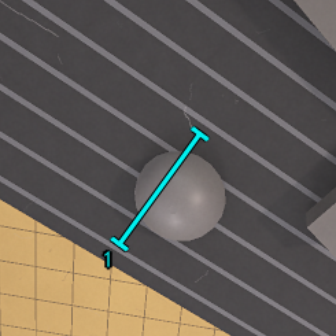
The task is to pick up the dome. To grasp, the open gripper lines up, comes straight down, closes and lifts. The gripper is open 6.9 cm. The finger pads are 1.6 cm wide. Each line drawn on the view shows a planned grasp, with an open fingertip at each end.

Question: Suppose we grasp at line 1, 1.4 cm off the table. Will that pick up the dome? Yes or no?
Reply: No
